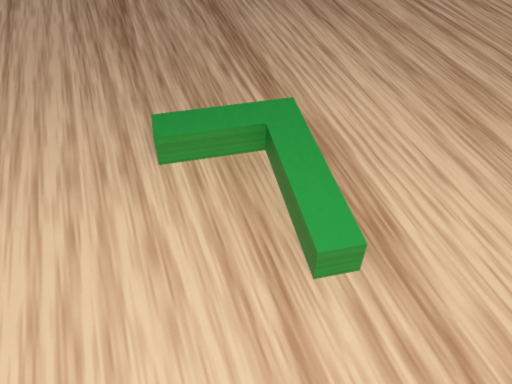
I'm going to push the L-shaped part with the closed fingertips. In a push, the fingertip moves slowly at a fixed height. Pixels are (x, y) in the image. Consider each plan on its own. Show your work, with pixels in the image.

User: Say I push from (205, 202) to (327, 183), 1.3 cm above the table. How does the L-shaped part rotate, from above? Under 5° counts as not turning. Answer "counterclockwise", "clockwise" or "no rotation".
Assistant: Center of mass: (266, 158)
Looking along the push, its line passes 2.7 cm right of the center of mass.
Pushing on the right turns it counterclockwise.
Answer: counterclockwise

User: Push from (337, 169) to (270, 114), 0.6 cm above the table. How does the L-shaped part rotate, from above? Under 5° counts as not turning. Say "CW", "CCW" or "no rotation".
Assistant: Center of mass: (266, 158)
Looking along the push, its line passes 2.6 cm right of the center of mass.
Pushing on the right turns it counterclockwise.
Answer: CCW
